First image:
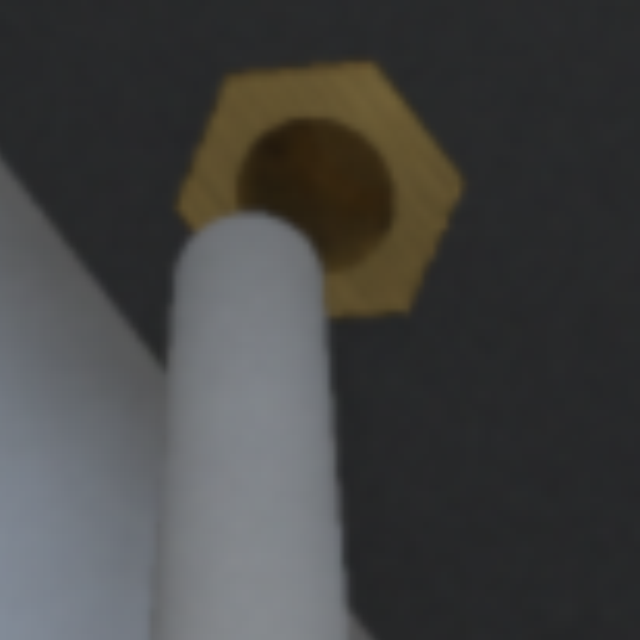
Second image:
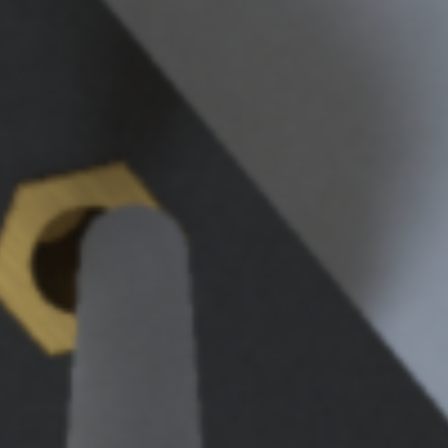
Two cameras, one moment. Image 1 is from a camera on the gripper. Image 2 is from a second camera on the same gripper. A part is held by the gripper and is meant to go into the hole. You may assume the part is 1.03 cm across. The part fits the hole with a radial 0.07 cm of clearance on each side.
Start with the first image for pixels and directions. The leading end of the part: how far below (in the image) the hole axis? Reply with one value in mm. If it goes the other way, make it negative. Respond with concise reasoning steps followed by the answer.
Tip at [248, 285], hole at [315, 196]
Gap along the axis ≈ 10.5 mm
Pushed straight in, it lands at [282, 244]
Its miss has a component of 50.1 px toward the bottom of the picture
Scale that way ≈ 13.47 px/mm
Offset = 50.1 / 13.47 = 3.7 mm
So: 3.7
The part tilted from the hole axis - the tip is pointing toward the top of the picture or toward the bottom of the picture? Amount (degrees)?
0°
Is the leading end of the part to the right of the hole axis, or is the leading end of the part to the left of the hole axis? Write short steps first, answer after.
Tip at [248, 285], hole at [315, 196]
Gap along the axis ≈ 10.5 mm
Pushed straight in, it lands at [282, 244]
Its miss has a component of 32.7 px to the left
Scale that way ≈ 13.66 px/mm
Offset = 32.7 / 13.66 = 2.4 mm
So: Left
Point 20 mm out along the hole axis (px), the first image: [250, 274]
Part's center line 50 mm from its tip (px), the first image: [248, 555]
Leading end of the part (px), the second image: [134, 255]
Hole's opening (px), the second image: [86, 260]
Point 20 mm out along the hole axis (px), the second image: [133, 326]
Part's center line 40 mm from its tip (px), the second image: [134, 406]
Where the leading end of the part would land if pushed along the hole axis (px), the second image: [110, 223]
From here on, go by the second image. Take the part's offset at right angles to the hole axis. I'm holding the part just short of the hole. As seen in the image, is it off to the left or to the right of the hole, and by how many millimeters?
To the right, 2.4 mm
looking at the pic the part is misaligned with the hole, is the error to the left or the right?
to the right
